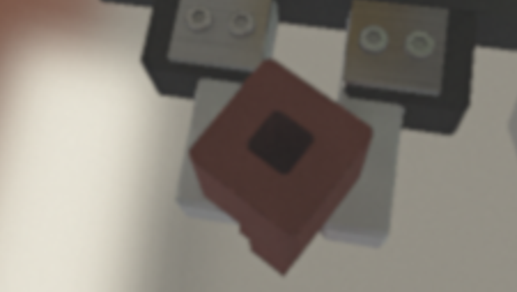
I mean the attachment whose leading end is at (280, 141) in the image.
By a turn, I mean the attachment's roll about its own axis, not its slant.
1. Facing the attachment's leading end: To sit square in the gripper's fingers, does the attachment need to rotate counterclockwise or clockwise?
counterclockwise

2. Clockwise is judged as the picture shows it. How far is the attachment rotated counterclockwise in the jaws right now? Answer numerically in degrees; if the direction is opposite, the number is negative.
-28

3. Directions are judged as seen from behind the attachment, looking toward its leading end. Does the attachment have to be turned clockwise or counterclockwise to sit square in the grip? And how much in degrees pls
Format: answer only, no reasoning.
clockwise, 28°
